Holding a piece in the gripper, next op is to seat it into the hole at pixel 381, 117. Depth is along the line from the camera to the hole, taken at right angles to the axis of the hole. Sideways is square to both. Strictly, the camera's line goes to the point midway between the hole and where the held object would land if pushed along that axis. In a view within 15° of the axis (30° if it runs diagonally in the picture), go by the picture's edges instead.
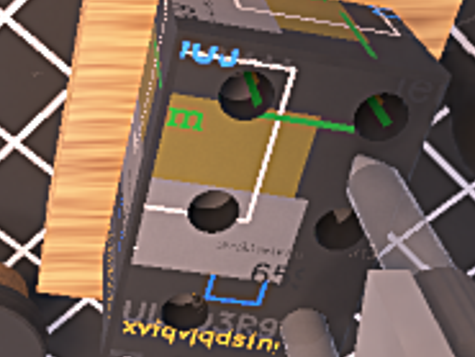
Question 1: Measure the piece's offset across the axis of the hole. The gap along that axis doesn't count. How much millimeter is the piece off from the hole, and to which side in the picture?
8.0 mm to the left
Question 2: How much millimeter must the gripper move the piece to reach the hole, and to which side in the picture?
8.0 mm to the right
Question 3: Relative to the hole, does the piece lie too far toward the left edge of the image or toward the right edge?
It lies too far toward the left edge.
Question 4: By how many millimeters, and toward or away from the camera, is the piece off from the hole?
6.0 mm away from the camera.
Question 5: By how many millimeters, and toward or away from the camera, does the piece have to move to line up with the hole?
6.0 mm toward the camera.
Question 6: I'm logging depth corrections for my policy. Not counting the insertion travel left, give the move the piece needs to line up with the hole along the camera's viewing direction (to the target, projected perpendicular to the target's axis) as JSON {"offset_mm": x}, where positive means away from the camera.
{"offset_mm": -6.0}
